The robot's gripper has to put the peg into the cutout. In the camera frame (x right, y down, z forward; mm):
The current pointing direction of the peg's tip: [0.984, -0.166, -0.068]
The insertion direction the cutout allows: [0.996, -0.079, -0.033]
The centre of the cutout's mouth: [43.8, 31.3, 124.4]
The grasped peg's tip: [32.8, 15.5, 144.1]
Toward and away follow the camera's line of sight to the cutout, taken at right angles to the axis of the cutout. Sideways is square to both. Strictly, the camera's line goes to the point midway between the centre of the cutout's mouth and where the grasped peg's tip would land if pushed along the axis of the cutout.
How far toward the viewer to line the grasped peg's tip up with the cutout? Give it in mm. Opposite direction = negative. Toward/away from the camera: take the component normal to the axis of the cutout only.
15.8
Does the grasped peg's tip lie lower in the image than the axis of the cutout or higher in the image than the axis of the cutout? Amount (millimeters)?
higher, 20.0 mm
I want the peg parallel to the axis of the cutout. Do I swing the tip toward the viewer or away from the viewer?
away
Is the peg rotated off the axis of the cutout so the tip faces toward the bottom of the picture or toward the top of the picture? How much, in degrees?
up, 5 degrees
